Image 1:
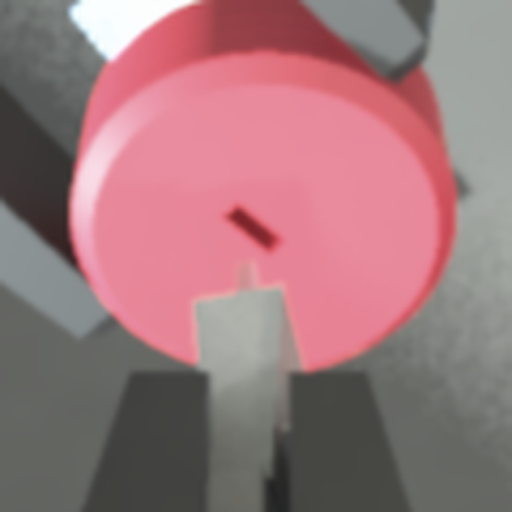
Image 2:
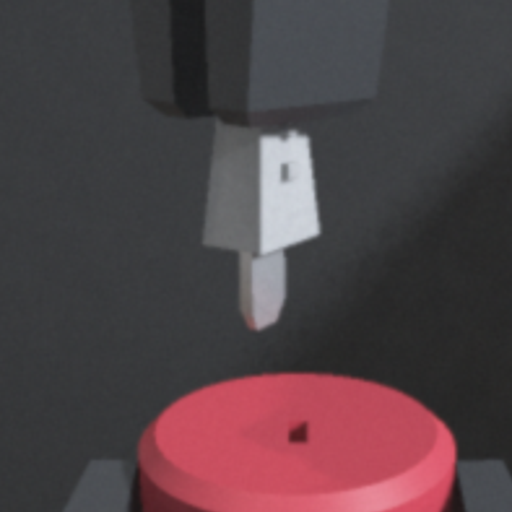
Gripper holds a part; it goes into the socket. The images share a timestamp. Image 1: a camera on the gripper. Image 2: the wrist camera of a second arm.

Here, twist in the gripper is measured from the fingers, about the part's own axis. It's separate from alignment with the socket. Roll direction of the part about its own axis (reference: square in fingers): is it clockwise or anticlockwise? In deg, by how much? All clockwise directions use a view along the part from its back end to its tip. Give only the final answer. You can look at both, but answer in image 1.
anticlockwise, 12 degrees
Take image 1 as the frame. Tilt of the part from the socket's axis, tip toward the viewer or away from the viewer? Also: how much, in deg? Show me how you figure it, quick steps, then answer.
If it were straight, the part would be seen about 36° from end-on
It's seen about 36° from end-on
Its back end leans 36 - 36 = 0°
=> 0 degrees
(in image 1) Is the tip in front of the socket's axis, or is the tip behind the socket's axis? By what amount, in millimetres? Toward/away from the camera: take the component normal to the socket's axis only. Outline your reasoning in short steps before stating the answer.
Image 1: tip at (252, 273), socket at (254, 229)
Image 2: tip at (262, 324), socket at (297, 431)
Let g be the gap along the axis, d the offset away from image 1's camera, and s the offset to the right in image 1
s ≈ -0.1 mm
In image 1 it looks 3.7 mm out along the axis: 0.56 g + 0.83 d = 3.7
In image 2 it looks 11.2 mm out along the axis: 0.9 g + 0.29 d + 0.31 s = 11.2
Solving: g = 14.1 mm, d = -5.1 mm
=> in front, 5.1 mm
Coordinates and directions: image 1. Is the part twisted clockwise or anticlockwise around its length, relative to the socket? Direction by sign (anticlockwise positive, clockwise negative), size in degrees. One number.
-33
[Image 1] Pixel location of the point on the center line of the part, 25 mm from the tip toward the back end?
(249, 477)
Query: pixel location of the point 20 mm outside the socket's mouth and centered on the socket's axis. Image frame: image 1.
(252, 364)
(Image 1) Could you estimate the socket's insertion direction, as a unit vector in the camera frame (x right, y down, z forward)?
[0.01, -0.42, 0.91]
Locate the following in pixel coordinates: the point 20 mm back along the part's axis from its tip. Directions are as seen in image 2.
(261, 134)
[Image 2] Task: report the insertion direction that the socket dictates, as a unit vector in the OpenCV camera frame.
[0.00, 0.97, 0.23]
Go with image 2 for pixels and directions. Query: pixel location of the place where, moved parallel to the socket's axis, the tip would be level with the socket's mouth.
(264, 445)
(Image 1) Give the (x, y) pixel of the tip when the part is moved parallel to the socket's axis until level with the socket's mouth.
(253, 183)
